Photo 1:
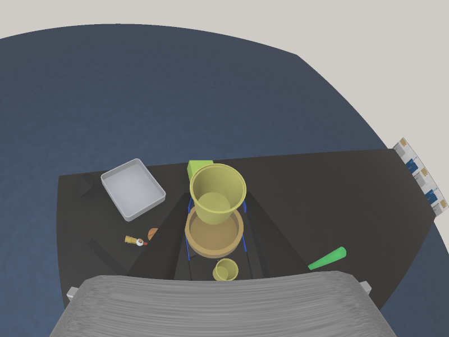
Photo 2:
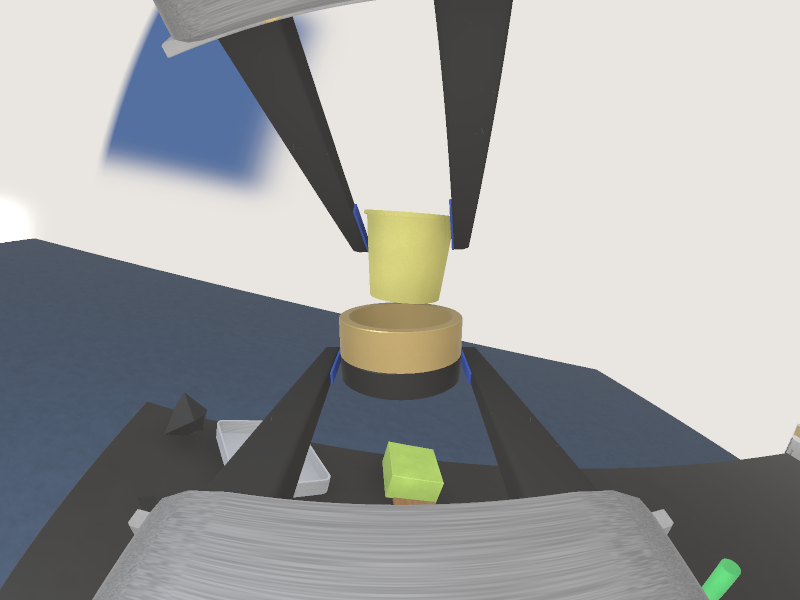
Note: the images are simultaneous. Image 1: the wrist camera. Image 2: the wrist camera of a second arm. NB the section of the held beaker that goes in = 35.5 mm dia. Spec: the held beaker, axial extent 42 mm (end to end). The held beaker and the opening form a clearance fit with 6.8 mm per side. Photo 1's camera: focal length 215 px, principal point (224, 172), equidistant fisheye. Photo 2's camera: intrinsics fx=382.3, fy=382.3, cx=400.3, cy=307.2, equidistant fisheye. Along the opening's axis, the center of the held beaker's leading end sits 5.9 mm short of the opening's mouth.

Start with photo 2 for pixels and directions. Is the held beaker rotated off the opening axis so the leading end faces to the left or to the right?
Left
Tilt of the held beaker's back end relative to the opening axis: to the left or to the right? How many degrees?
Right, 4 degrees
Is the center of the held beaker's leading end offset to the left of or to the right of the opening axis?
Right
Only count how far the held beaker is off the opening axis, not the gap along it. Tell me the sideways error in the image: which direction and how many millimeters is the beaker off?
Right, 1.9 mm
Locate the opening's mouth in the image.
(400, 314)
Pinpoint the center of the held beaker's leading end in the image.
(404, 295)
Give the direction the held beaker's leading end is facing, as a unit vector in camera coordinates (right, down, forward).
[-0.08, 0.97, 0.23]
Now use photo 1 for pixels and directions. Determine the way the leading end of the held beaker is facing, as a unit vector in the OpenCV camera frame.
[-0.14, 0.54, 0.83]
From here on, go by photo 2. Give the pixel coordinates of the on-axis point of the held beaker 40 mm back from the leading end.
(410, 217)
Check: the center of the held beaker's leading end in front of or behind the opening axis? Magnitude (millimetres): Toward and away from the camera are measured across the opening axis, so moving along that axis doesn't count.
Behind, 16.9 mm
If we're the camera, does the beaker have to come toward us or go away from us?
toward us
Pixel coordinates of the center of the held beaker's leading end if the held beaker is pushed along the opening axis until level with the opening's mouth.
(404, 306)
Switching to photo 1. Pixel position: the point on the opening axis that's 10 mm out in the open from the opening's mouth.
(214, 222)
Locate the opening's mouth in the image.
(214, 225)
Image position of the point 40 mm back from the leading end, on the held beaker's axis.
(218, 188)
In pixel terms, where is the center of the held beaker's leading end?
(213, 207)
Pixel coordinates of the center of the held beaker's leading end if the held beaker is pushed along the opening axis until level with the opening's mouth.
(213, 210)
